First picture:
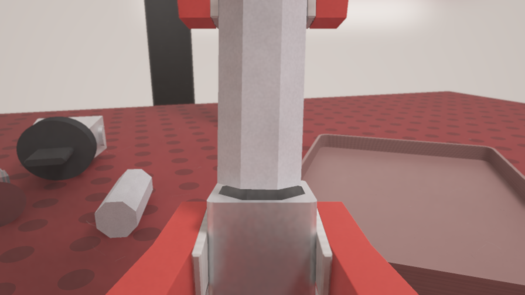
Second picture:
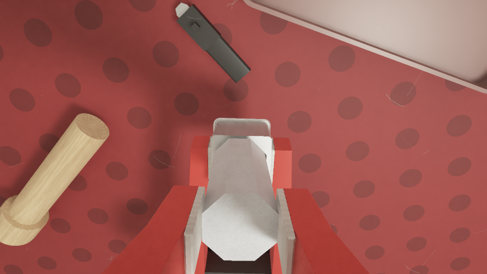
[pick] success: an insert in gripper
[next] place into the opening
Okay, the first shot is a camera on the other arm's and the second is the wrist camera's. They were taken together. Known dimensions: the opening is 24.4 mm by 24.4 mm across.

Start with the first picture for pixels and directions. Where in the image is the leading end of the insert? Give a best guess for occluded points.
(259, 180)

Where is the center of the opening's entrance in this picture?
(261, 189)

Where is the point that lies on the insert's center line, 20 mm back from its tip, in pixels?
(260, 113)

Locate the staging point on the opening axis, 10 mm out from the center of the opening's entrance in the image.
(261, 156)

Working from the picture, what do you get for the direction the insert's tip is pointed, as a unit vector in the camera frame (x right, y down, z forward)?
[-0.02, 0.99, 0.11]

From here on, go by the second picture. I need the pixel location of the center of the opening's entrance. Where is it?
(240, 164)

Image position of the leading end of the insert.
(239, 162)

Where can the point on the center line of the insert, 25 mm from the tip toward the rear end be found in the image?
(239, 184)

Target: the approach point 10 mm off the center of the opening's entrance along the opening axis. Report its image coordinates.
(240, 172)

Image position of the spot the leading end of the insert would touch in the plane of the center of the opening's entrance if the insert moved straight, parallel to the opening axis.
(239, 160)

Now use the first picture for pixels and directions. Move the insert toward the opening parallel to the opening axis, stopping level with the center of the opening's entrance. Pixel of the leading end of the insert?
(259, 188)

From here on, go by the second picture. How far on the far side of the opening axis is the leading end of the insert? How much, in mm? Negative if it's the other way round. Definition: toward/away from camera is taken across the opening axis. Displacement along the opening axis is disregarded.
-2

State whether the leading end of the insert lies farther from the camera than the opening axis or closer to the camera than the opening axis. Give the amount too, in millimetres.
2 mm closer
